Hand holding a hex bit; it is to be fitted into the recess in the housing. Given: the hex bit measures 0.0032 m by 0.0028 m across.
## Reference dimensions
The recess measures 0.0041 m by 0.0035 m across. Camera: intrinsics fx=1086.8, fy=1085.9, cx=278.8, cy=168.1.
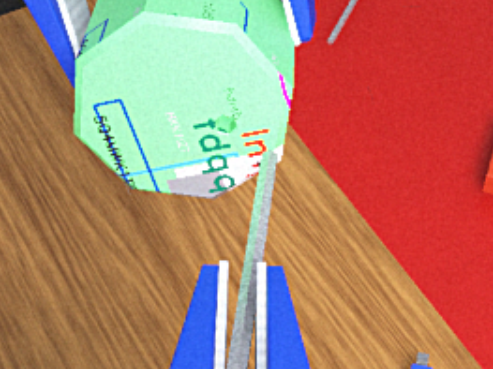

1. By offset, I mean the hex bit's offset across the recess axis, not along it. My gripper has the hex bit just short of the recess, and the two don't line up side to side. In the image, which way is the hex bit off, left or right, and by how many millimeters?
Right, 8 mm
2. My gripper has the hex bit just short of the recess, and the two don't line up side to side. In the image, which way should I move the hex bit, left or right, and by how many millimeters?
Left, 8 mm
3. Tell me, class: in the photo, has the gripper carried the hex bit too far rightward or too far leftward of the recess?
It has carried it too far rightward.
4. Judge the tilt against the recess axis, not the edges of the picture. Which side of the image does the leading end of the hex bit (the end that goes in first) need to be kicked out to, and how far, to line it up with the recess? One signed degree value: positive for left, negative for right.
3°
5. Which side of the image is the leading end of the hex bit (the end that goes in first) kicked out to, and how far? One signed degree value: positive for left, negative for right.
-3°
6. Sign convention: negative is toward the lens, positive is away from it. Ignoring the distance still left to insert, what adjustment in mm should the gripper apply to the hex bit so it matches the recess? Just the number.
-4
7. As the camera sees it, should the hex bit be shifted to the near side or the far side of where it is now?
the near side
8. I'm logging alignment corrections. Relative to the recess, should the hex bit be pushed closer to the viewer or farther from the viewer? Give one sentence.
It should be pushed closer to the viewer.
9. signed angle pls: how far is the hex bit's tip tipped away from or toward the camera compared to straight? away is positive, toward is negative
+2°
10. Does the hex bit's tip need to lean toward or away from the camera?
It needs to lean toward the camera.
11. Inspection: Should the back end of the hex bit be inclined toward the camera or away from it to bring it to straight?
The back end should be inclined 2° away from the camera.
